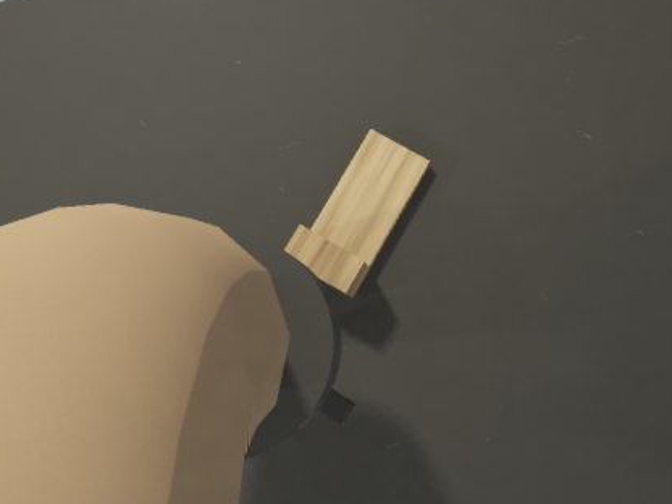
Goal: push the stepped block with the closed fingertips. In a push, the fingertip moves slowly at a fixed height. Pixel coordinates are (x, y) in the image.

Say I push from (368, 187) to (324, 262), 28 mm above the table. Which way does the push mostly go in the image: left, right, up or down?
down

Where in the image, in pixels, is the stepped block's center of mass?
(347, 231)

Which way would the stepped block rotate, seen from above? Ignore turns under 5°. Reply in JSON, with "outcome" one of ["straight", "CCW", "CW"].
{"outcome": "straight"}
